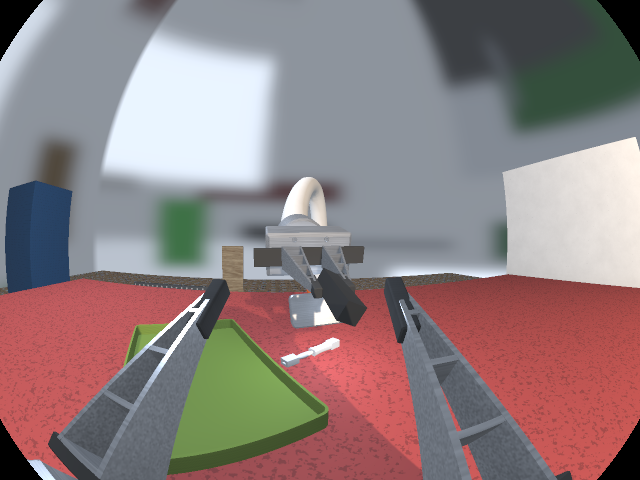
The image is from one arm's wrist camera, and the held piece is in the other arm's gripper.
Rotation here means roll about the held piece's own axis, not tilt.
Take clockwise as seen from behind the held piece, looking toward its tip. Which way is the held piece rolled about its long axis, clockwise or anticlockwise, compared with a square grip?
anticlockwise
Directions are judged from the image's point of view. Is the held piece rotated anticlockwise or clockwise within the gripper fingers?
clockwise
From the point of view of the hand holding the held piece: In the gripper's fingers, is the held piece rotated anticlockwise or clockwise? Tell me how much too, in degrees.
27 deg anticlockwise
